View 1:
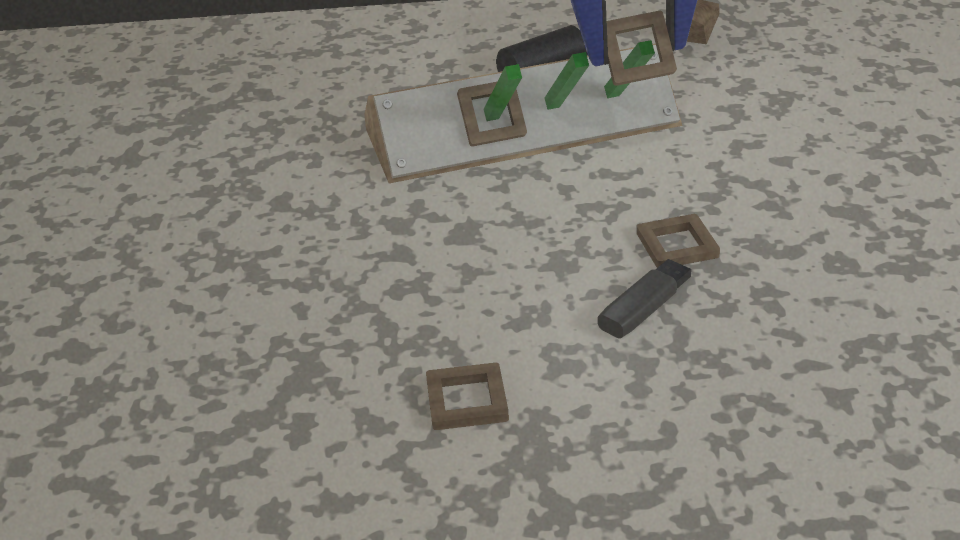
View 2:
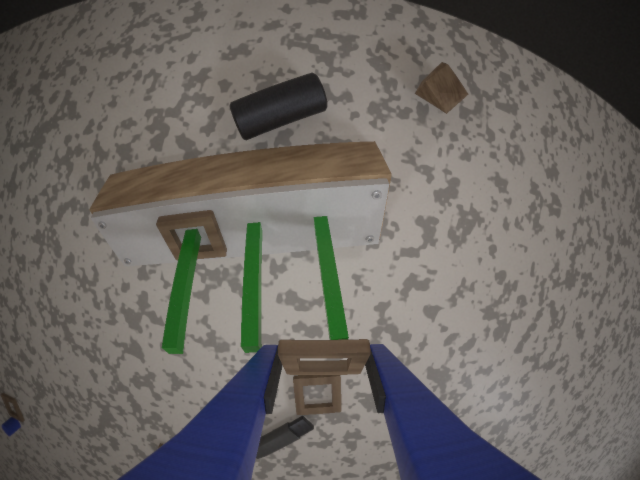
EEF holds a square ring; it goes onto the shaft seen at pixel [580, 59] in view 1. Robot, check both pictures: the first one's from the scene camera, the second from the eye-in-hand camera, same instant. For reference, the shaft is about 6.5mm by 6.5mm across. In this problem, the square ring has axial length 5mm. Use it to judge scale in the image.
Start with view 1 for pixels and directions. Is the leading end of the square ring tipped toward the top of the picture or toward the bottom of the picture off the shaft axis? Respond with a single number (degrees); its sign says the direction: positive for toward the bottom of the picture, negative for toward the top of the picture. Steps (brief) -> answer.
Leading end at [637, 49]
10 mm back along its center line: [641, 42]
If it were straight, that would be at [643, 41]
The difference has a component of 1.2 px toward the bottom of the picture
At about 2.13 px/mm, that's 1.2 / 2.13 = 0.6 mm
Its tail end leans asin(0.6 / 10) = 3° that way, so its leading end points toward the top of the picture
Final answer: -3
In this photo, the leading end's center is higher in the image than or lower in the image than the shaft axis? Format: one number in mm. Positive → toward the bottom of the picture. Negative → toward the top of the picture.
-5.1
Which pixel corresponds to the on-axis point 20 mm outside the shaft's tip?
[591, 43]
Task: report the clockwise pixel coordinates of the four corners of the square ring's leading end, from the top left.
[598, 25], [660, 13], [675, 73], [613, 86]
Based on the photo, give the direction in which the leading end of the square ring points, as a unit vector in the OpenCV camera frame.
[-0.06, 0.13, 0.99]
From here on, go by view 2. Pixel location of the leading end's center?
[323, 353]
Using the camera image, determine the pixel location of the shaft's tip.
[251, 349]
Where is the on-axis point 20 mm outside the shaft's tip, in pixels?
[252, 402]
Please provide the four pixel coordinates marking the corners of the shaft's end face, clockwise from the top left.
[240, 346], [258, 345], [261, 352], [244, 352]
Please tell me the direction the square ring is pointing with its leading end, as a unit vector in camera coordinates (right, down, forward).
[0.00, -0.77, 0.64]
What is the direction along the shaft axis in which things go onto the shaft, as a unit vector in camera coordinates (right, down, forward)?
[-0.11, -0.74, 0.66]
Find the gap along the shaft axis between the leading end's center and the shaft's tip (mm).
3.4
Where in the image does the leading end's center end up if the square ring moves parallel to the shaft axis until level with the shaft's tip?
[322, 344]
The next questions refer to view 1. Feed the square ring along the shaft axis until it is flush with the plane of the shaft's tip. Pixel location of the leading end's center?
[634, 52]
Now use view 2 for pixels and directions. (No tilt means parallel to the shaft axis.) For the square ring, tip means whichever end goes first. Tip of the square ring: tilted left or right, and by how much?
Right by 6°
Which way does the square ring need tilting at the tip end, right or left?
Left
